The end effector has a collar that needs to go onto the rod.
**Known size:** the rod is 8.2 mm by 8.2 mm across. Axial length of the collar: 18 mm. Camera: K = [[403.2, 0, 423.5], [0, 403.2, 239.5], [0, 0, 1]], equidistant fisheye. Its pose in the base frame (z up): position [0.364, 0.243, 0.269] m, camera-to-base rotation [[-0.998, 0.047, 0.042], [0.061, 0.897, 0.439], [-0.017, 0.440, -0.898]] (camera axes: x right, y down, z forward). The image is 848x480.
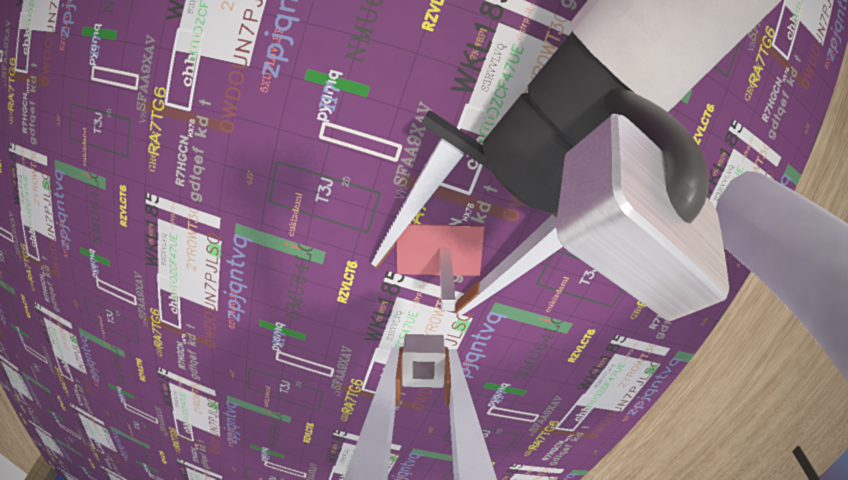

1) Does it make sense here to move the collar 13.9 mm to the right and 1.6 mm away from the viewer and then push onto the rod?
No. Swing the collar's tail end 10 degrees away from the viewer, pivoting on its leading end. Then make that move, and guide it straight on.
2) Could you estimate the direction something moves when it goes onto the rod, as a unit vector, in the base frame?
[0.00, 0.00, -1.00]
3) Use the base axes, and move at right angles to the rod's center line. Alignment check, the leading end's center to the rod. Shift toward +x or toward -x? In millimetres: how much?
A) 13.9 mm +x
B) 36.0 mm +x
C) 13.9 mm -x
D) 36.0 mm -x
C
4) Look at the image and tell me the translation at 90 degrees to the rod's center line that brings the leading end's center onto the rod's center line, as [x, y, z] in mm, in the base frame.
[-13.9, 2.0, 0.0]
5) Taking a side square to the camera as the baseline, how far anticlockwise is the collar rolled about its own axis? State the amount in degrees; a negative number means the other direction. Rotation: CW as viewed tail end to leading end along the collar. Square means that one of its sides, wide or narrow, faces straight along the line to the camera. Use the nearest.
0
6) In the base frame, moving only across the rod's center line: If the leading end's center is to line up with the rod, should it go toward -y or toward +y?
+y
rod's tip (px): (448, 306)
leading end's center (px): (423, 350)
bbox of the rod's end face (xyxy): [442, 301, 454, 310]
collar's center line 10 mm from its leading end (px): (423, 361)
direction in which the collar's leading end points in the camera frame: [0.01, -0.27, 0.96]
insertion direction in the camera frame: [0.02, -0.44, 0.90]
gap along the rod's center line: 41.4 mm
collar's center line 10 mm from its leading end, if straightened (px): (423, 363)
